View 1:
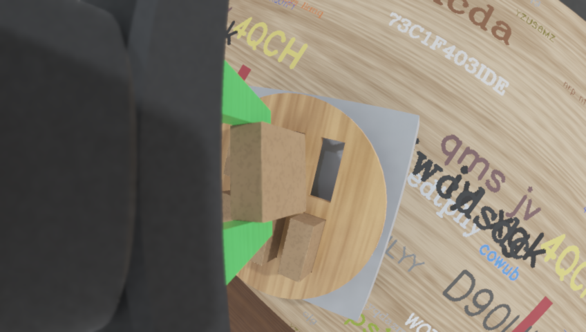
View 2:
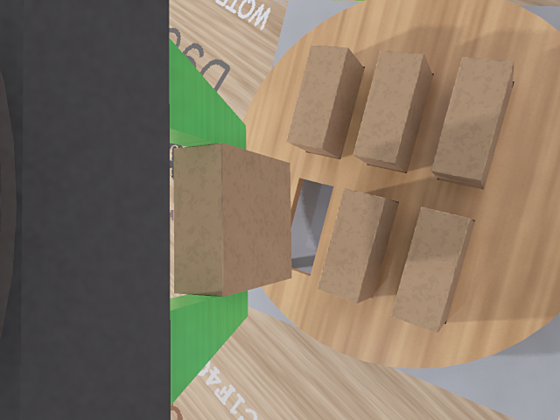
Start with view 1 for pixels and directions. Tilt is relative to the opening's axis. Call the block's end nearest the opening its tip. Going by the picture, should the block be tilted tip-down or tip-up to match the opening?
tip-up
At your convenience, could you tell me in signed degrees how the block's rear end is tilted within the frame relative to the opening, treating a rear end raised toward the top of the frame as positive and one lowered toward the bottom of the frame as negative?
+2°
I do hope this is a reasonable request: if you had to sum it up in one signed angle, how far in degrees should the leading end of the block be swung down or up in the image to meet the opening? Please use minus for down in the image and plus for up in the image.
+2°
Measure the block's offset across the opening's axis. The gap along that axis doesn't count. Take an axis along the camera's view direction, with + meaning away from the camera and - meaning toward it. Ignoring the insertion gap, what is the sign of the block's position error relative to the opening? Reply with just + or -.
+
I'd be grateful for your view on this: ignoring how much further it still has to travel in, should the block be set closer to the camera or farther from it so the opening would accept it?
closer
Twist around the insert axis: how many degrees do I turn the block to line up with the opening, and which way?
16°, clockwise
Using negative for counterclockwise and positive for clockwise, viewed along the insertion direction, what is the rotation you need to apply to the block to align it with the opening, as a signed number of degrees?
+16°
